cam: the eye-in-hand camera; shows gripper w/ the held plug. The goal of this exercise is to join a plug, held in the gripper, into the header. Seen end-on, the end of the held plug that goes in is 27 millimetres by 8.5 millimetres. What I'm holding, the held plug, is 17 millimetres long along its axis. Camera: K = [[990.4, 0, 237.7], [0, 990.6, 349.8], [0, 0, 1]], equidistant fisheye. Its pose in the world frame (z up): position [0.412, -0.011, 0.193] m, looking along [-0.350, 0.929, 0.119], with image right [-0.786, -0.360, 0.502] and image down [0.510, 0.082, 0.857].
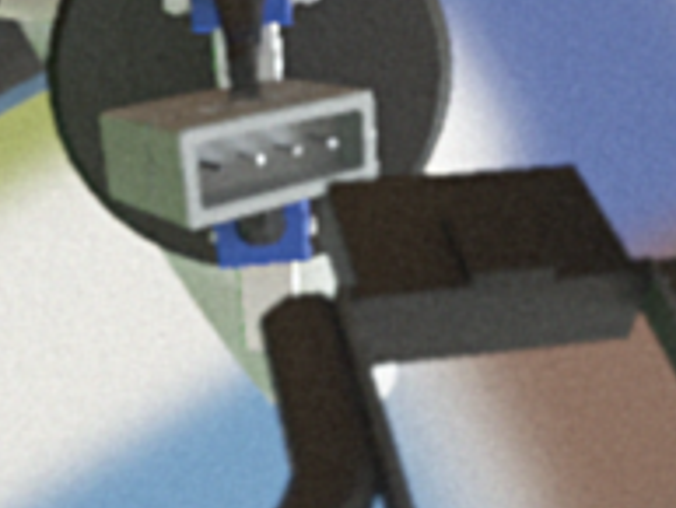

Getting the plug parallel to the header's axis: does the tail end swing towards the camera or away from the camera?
Away

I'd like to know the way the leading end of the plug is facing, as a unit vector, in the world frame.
[-0.50, 0.62, -0.61]

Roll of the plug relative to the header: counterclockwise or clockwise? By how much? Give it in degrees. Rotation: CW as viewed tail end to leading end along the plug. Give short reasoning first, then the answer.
Across its leading end, its midline runs from (321,212) to (569,193)
Matched to the header, that would run from (322,205) to (567,199)
So it's rolled about 4° counterclockwise
=> Counterclockwise, 4°

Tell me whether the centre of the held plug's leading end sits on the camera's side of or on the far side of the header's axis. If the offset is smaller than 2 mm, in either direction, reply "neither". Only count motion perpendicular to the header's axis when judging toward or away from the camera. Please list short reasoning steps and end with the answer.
Leading end at (450,201), header at (285,156)
Gap along the axis ≈ 35.2 mm
Pushed straight in, it lands at (257,151)
Its miss has a component of 28.5 px towards the camera
Scale that way ≈ 6.18 px/mm
Offset = 28.5 / 6.18 = 4.6 mm
=> Camera's side

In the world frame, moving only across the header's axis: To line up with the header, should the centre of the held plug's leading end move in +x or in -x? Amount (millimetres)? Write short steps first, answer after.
Move down in the image ≈ -0.2 mm, along [0.60, 0.35, 0.72]
Move away from the camera ≈ 4.6 mm, along [-0.80, 0.26, 0.54]
x: -0.2 × 0.6 + 4.6 × -0.8 = -3.8 mm
=> -x, 3.8 mm

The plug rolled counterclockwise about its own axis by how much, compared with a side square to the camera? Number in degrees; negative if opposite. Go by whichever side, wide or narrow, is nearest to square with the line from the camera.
-27

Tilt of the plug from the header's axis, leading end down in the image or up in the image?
Up

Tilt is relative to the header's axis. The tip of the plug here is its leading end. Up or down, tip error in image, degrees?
Up 31°

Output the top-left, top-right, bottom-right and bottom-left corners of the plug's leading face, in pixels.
(323,178), (577,161), (561,224), (319,244)

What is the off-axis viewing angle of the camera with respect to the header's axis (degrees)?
37°

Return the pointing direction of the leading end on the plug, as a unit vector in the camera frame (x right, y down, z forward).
[-0.14, -0.72, 0.68]

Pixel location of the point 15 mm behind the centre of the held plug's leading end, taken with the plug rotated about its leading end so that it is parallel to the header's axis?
(563,233)
